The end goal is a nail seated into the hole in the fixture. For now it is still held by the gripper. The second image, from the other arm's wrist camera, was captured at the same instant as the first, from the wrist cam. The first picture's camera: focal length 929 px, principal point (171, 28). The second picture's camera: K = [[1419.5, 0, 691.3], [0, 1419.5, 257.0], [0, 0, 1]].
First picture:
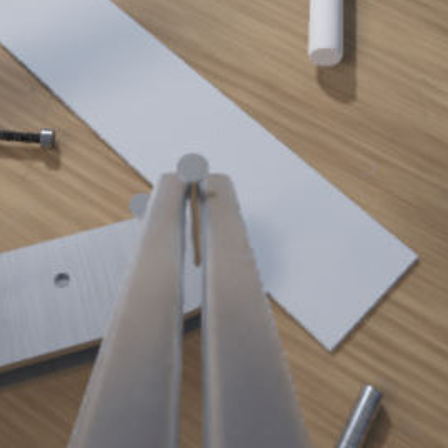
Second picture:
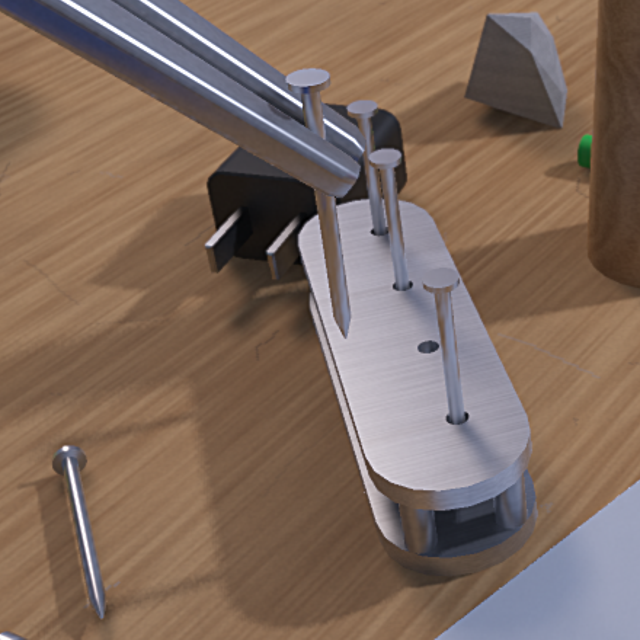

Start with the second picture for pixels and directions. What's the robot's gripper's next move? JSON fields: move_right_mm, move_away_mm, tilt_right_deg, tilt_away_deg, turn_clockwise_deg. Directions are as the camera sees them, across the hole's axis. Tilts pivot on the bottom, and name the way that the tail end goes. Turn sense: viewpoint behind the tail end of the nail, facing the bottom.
{"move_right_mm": 12.0, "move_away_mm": 29.0, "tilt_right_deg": -1, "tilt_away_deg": -1, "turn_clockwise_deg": 0}
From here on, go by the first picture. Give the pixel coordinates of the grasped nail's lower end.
(197, 267)
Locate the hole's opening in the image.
(61, 280)
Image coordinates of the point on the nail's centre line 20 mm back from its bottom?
(195, 221)
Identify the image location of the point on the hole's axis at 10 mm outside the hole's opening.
(56, 262)
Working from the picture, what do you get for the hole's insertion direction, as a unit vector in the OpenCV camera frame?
[0.02, 0.61, 0.79]
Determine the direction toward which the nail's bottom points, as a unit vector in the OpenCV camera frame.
[0.04, 0.62, 0.78]
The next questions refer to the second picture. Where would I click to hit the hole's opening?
(428, 347)
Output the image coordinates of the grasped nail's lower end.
(345, 338)
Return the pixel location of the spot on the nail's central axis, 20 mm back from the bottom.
(327, 213)
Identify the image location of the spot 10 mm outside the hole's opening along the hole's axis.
(421, 297)
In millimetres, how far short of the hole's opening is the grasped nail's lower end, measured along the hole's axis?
24.4 mm
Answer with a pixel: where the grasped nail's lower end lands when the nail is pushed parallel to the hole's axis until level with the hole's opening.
(367, 470)
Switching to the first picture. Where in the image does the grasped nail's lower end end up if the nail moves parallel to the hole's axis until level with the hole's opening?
(197, 311)
